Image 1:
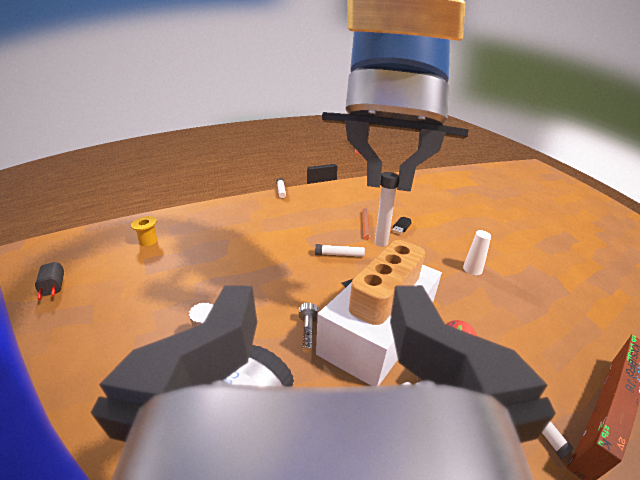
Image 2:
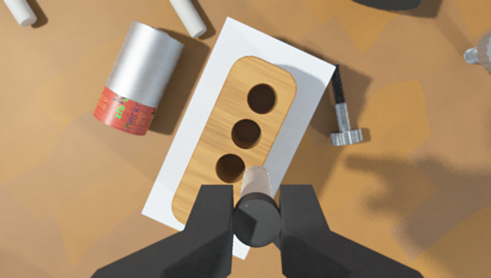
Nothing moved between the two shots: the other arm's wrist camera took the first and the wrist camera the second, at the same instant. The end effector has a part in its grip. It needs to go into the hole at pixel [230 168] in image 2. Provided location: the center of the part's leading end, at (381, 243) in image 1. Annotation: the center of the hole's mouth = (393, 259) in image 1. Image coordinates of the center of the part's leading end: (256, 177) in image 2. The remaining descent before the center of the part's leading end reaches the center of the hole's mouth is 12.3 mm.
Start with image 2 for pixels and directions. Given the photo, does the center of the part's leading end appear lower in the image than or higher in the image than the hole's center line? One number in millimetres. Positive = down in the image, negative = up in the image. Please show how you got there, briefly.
Leading end at (256, 177), hole at (230, 168)
Gap along the axis ≈ 12.3 mm
Pushed straight in, it lands at (256, 171)
Its miss has a component of 3.2 px down in the image
Scale that way ≈ 2.17 px/mm
Offset = 3.2 / 2.17 = 1.5 mm
So: 1.5
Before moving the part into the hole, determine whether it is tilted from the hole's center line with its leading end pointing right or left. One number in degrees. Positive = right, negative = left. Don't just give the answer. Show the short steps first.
Leading end at (256, 177)
50 mm back along its center line: (256, 214)
If it were straight, that would be at (255, 213)
The difference has a component of 0.6 px right
At about 3.47 px/mm, that's 0.6 / 3.47 = 0.2 mm
Its rear end leans asin(0.2 / 50) = 0° that way
So: 0
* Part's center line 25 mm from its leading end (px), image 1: (385, 215)
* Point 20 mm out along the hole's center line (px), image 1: (397, 238)
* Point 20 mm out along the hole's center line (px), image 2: (226, 177)
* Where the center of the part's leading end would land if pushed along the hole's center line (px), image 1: (379, 256)
